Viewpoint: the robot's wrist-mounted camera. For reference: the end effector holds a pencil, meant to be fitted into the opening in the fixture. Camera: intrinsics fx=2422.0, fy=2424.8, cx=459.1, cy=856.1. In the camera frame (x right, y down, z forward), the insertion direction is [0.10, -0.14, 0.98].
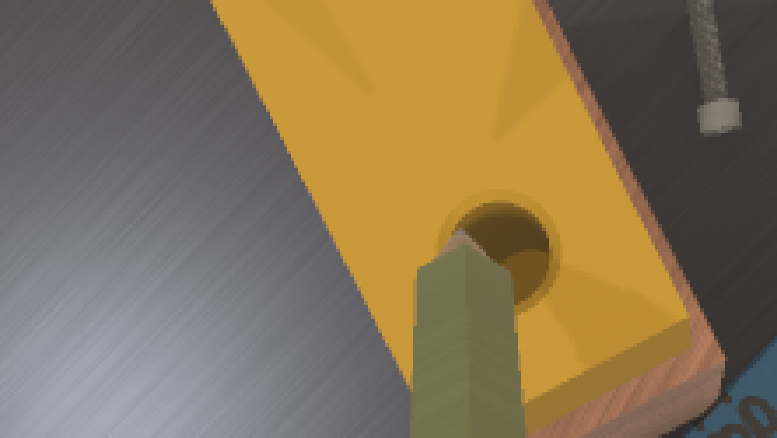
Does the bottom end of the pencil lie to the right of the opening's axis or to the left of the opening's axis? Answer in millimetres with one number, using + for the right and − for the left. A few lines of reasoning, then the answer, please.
Lower end at (461, 234), opening at (498, 253)
Gap along the axis ≈ 10.4 mm
Pushed straight in, it lands at (472, 247)
Its miss has a component of 25.5 px to the left
Scale that way ≈ 11.53 px/mm
Offset = 25.5 / 11.53 = 2.2 mm
Answer: -2.2
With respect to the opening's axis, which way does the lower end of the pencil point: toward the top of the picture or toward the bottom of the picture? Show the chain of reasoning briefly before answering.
Lower end at (461, 234)
30 mm back along its center line: (463, 340)
If it were straight, that would be at (419, 188)
The difference has a component of 149.9 px toward the bottom of the picture
At about 14.52 px/mm, that's 149.9 / 14.52 = 10.3 mm
Its top leans asin(10.3 / 30) = 20° that way, so its lower end points toward the top of the picture
Answer: up
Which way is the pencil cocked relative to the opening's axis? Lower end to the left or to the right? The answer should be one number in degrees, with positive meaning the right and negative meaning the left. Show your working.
Lower end at (461, 234)
30 mm back along its center line: (463, 340)
If it were straight, that would be at (419, 188)
The difference has a component of 41.0 px to the right
At about 14.08 px/mm, that's 41.0 / 14.08 = 2.9 mm
Its top leans asin(2.9 / 30) = 6° that way, so its lower end points to the left
Answer: -6
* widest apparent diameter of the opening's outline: 107 px
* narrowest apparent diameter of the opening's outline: 103 px
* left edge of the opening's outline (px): (446, 254)
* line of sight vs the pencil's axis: 14 degrees
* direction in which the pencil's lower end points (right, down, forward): [-0.01, -0.48, 0.88]
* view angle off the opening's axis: 7 degrees
